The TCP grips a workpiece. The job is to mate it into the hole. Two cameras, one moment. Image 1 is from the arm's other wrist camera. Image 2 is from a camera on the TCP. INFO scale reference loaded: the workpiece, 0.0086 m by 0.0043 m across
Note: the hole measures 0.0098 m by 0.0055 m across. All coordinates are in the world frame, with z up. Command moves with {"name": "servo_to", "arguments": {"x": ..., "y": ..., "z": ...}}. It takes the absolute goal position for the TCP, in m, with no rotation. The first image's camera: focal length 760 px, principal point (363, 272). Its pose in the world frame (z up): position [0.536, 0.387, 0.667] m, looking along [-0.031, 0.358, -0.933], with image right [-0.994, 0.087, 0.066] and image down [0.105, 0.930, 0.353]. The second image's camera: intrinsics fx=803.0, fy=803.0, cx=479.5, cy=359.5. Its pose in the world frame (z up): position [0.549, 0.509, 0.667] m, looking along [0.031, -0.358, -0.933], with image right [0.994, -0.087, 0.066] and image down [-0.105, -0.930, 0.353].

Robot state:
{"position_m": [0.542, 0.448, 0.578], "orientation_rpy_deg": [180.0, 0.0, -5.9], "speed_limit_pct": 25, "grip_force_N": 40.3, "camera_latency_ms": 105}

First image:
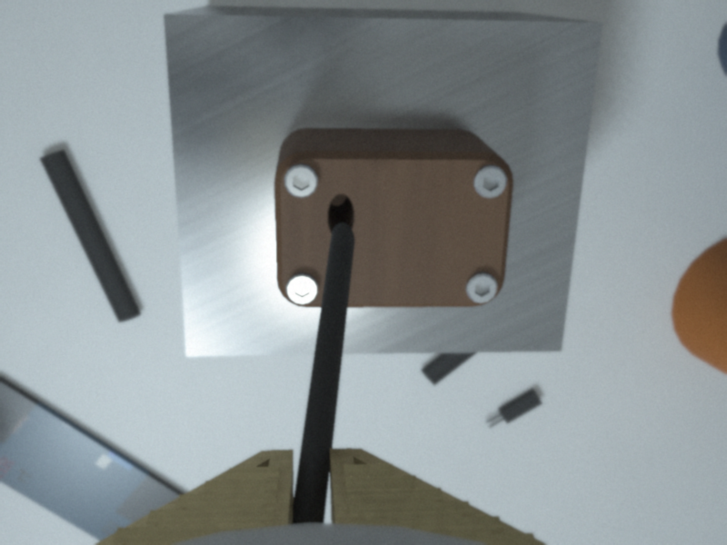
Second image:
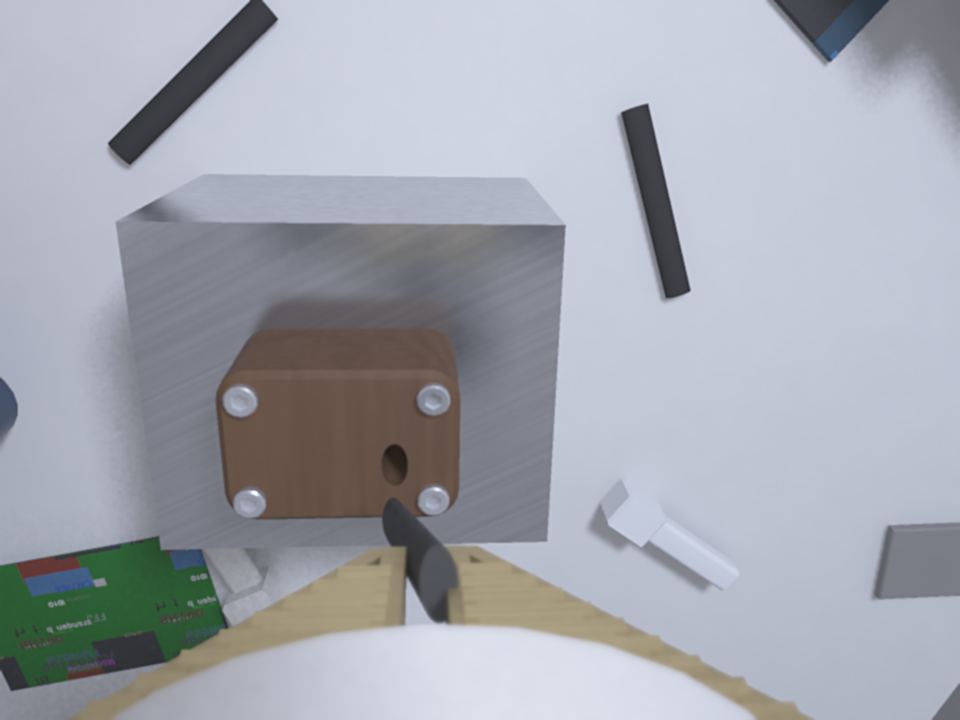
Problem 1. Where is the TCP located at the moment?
[0.542, 0.448, 0.578]
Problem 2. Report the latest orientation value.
[180.0, 0.0, -5.9]
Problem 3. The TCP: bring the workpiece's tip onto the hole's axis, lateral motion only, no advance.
{"name": "servo_to", "arguments": {"x": 0.542, "y": 0.449, "z": 0.578}}
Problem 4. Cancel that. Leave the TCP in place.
{"name": "servo_to", "arguments": {"x": 0.542, "y": 0.448, "z": 0.578}}
